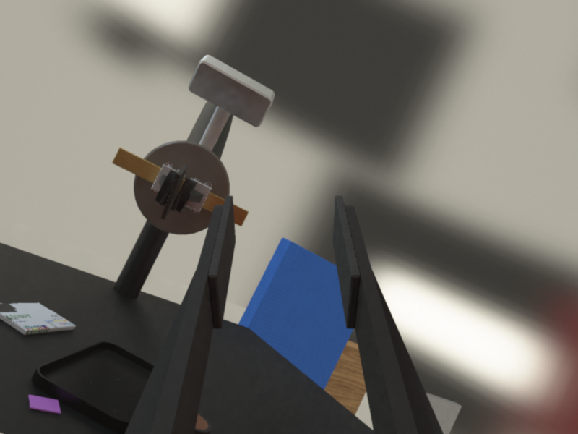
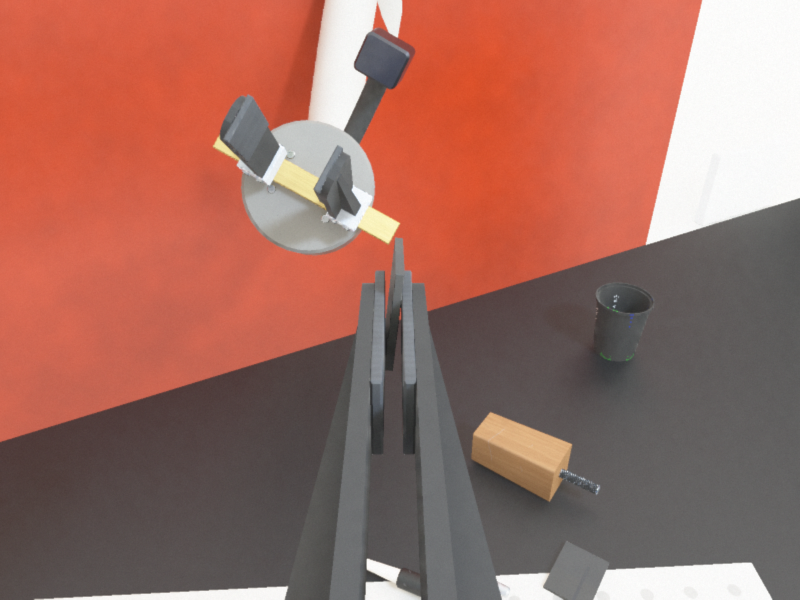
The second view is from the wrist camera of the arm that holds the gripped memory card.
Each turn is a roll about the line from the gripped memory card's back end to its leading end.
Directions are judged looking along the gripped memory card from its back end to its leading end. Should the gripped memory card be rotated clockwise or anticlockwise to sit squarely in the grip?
anticlockwise
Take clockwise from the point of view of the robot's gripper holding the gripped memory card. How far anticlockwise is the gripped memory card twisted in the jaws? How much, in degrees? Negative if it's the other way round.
-6
